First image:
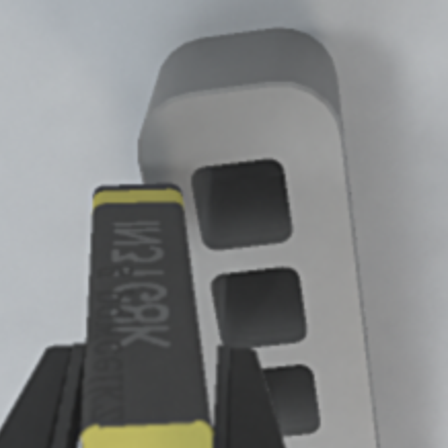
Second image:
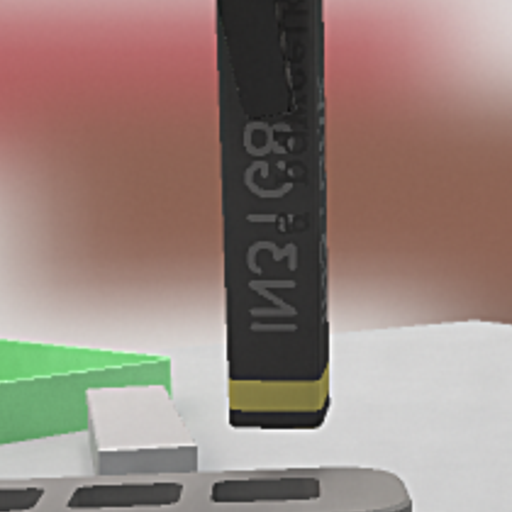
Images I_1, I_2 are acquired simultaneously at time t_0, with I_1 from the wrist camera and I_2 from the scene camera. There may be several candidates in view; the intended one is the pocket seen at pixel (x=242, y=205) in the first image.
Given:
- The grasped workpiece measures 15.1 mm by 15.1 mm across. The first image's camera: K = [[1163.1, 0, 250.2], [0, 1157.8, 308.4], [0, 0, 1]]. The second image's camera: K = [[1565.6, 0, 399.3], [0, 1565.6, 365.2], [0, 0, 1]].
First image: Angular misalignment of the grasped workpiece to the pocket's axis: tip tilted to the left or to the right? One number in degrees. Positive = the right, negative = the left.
-7.1
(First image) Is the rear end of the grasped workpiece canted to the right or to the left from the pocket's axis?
Right
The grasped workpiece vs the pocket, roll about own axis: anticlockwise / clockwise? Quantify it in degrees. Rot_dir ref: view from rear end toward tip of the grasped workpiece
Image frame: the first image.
Clockwise, 9.1°
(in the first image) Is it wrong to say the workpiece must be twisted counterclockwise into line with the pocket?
No
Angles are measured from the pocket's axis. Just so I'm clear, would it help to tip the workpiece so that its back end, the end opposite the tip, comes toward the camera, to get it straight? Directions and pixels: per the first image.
No
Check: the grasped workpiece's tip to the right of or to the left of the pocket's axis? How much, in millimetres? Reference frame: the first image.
Left, 17.2 mm
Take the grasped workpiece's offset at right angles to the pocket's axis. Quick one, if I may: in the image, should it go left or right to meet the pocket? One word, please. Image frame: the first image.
right
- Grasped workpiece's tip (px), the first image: x=138, y=224
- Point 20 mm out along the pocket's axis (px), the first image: x=238, y=256
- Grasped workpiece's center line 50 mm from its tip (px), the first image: x=144, y=374
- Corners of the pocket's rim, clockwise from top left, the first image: x=188, y=168, x=282, y=156, x=294, y=241, x=203, y=252
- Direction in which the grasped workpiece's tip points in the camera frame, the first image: [-0.10, -0.47, 0.88]
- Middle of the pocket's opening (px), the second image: x=266, y=489
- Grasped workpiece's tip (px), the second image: x=280, y=415
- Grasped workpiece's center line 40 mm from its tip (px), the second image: x=274, y=174
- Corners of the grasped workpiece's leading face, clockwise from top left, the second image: x=242, y=402, x=331, y=403, x=320, y=429, x=227, y=428
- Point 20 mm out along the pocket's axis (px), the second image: x=261, y=361
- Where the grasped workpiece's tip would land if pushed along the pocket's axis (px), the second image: x=282, y=467
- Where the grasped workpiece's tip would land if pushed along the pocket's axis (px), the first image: x=144, y=203
